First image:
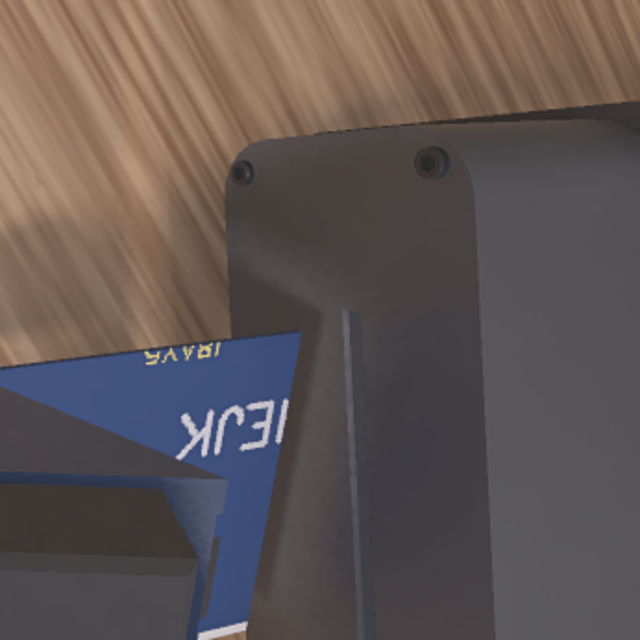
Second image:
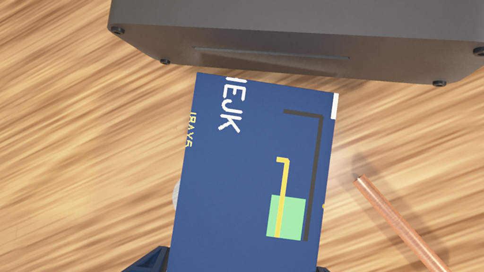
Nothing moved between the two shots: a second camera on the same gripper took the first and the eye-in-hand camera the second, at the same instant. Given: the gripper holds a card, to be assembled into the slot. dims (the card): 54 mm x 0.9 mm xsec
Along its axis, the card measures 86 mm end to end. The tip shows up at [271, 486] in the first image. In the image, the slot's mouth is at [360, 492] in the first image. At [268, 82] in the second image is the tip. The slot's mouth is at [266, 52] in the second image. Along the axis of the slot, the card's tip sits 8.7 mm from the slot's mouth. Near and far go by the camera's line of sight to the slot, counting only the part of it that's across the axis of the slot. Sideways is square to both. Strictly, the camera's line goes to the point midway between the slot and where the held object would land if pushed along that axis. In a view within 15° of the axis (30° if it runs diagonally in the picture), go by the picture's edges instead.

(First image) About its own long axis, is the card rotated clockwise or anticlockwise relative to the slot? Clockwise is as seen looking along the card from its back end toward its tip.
clockwise
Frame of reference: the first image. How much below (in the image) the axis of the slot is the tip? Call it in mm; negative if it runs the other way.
-3.3
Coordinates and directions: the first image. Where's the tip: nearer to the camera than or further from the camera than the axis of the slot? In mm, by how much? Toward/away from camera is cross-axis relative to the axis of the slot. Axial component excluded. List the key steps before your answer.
The first image: tip at [271, 486], slot at [360, 492]
The second image: tip at [268, 82], slot at [266, 52]
Let g be the gap along the axis, d the offset away from the first image's camera, and s the offset downward in the first image
s ≈ -3.3 mm
In the first image it looks 12.0 mm out along the axis: 0.72 g + 0.69 d + 0.01 s = 12.0
In the second image it looks 10.9 mm out along the axis: 0.96 g + 0.24 d - 0.17 s = 10.9
Solving: g = 8.7 mm, d = 8.4 mm
Answer: further, 8.4 mm
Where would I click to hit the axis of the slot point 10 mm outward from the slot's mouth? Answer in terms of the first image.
[308, 502]
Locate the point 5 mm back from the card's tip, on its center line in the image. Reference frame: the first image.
[245, 491]
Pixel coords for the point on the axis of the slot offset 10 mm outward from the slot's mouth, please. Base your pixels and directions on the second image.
[262, 80]
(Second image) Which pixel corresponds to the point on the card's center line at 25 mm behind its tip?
[259, 148]
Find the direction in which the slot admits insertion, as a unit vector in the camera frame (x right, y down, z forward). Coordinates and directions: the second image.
[0.14, -0.99, 0.06]
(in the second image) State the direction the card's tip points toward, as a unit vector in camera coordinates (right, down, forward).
[0.14, -0.99, 0.06]
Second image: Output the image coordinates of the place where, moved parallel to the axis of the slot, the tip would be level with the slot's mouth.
[271, 60]
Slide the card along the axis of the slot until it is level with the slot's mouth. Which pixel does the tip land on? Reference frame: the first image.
[314, 478]
